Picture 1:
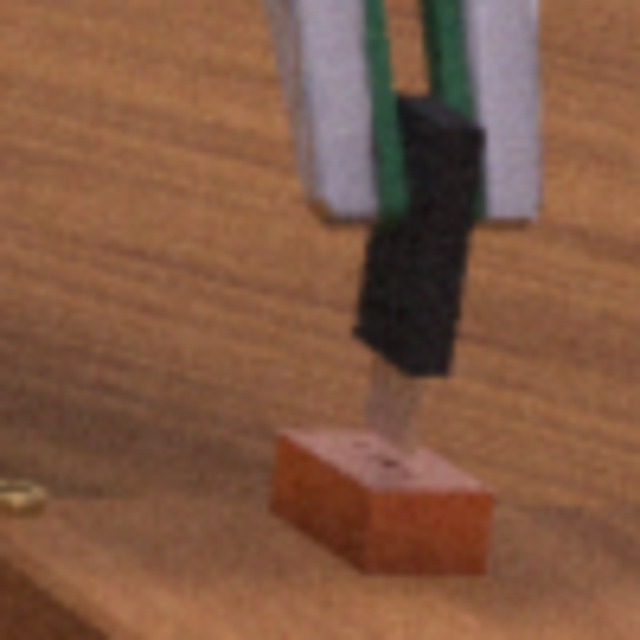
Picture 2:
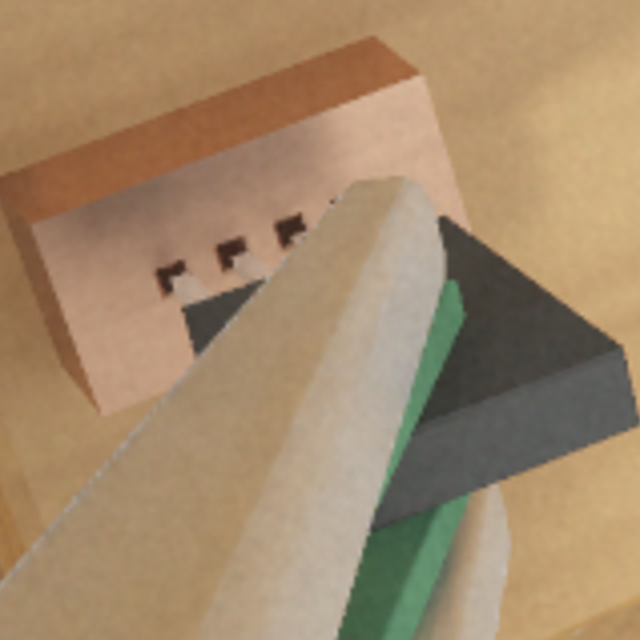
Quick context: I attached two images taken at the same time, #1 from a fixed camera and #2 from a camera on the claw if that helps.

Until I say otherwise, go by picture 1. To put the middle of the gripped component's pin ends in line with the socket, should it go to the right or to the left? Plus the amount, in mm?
0 mm
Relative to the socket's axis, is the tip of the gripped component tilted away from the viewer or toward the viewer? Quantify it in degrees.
1° away
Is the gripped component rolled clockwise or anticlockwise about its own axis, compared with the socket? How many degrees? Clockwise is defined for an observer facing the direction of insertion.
4° clockwise
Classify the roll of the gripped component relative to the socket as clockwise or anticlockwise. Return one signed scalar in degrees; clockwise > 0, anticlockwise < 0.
4
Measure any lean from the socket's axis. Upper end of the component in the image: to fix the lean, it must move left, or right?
left
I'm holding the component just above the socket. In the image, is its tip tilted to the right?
No
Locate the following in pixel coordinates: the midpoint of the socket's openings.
[384, 460]
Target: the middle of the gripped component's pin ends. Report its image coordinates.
[388, 441]
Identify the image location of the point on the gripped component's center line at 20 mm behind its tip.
[418, 238]
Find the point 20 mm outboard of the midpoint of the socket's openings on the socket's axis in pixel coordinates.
[408, 255]
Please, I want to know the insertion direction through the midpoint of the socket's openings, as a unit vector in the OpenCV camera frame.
[-0.08, 0.98, 0.20]
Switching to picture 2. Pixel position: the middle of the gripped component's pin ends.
[272, 252]
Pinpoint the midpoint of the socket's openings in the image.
[264, 243]
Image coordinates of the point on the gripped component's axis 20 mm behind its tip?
[402, 362]
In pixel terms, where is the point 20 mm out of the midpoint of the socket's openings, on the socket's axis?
[385, 365]
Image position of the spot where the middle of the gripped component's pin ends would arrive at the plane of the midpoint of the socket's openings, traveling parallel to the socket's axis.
[262, 242]
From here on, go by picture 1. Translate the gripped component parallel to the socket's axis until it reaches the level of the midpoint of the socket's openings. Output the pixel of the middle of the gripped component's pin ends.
[386, 460]
